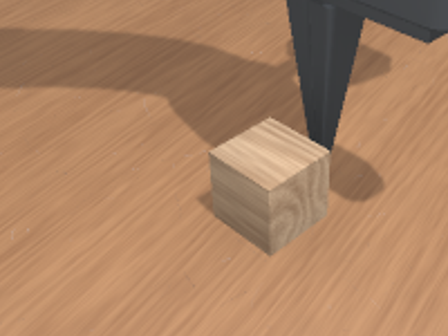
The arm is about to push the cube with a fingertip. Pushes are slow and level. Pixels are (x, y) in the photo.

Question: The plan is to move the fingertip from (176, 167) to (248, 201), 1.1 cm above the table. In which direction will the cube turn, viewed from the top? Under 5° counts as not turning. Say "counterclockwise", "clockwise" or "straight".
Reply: counterclockwise
